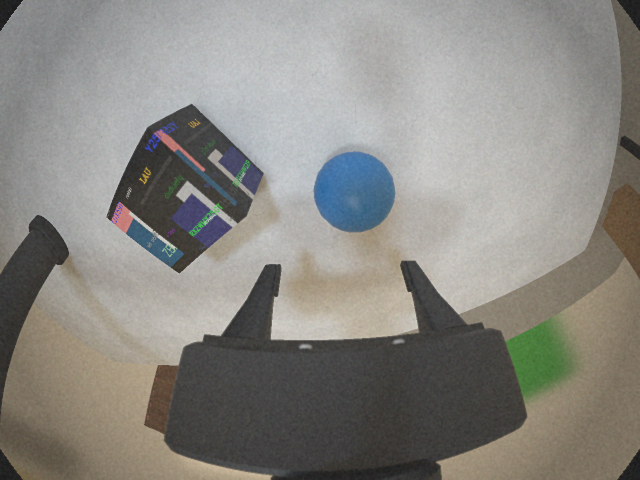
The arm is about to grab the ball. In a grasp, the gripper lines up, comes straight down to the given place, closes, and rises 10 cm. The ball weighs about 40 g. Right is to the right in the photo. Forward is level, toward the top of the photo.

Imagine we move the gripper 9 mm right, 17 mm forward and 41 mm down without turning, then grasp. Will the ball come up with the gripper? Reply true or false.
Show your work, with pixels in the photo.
Open fingertips: (300, 198) and (402, 197)
Their height above the table: 26 mm
Way in: clear.
The fingers overlap it by 25 mm from their tips.
Width at the pads: 49 mm
Once gripped, the pads press on it head-on.
Weight: about 40 g
Center of mass: (354, 191), 4 mm horizontally from the middle of where it's gripped
The pads can hold that.
Answer: true

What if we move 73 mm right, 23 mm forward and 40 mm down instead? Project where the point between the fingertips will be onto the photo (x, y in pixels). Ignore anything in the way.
(446, 193)

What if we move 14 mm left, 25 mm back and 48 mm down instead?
(317, 239)

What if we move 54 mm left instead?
(244, 264)
